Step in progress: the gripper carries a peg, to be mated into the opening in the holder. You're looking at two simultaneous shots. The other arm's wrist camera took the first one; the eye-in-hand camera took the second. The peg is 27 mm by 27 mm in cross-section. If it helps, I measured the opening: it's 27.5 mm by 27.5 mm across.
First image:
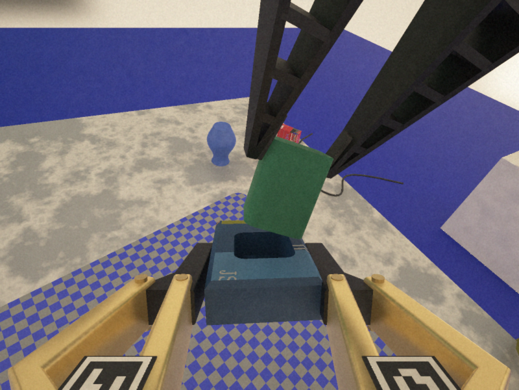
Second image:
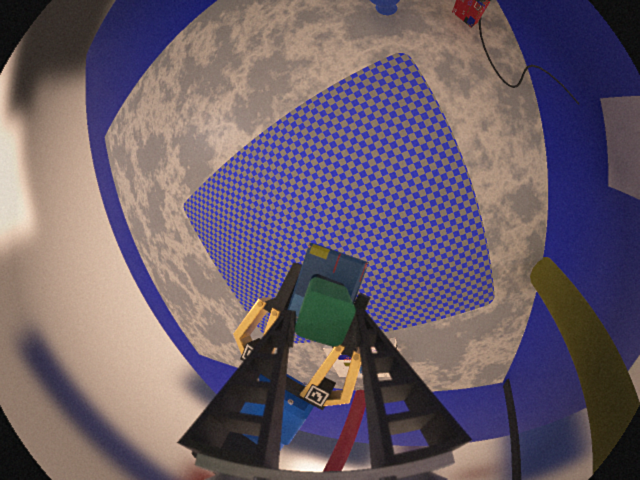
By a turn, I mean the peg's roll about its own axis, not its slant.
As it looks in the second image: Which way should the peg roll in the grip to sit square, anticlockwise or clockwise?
Anticlockwise
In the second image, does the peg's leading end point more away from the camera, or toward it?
Away
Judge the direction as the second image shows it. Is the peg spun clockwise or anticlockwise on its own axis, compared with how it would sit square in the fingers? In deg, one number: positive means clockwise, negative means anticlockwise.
20
